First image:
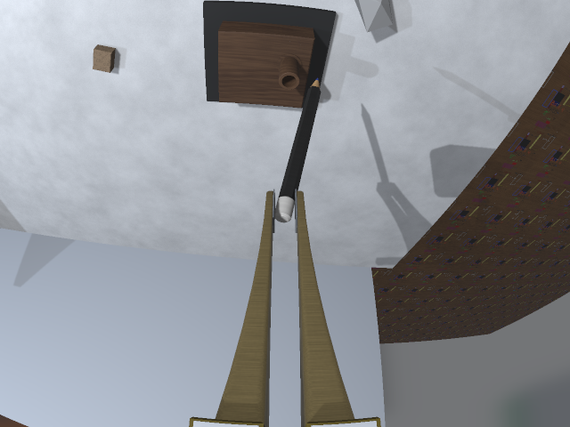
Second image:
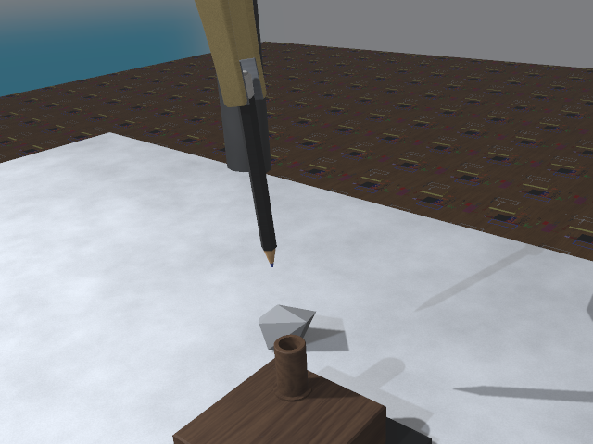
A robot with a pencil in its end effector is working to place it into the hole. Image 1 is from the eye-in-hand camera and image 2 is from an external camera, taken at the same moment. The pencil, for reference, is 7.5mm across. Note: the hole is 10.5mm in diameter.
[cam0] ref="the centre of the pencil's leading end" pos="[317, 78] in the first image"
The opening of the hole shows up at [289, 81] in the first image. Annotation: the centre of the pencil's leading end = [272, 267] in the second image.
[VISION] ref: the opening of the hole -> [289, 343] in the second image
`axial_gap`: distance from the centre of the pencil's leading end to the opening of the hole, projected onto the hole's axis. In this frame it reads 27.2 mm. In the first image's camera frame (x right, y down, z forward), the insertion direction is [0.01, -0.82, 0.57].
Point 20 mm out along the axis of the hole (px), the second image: [287, 306]
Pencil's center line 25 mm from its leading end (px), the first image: [311, 103]
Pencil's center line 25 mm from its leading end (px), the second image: [265, 226]
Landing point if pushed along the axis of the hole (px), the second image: [276, 314]
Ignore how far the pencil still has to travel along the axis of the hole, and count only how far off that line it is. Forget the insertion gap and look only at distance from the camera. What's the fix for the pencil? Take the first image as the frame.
Move it away from the camera.
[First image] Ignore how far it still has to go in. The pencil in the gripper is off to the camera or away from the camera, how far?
To the camera, 18 mm.
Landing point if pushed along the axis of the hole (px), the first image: [314, 58]
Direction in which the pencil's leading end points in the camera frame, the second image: [0.09, 0.80, 0.60]
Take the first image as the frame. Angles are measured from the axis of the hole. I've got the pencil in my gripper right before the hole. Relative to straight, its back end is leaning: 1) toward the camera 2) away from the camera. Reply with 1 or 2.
2
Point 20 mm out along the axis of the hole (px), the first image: [289, 97]
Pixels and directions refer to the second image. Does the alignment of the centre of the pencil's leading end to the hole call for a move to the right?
Yes
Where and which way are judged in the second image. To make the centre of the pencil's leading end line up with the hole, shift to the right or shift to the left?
Right
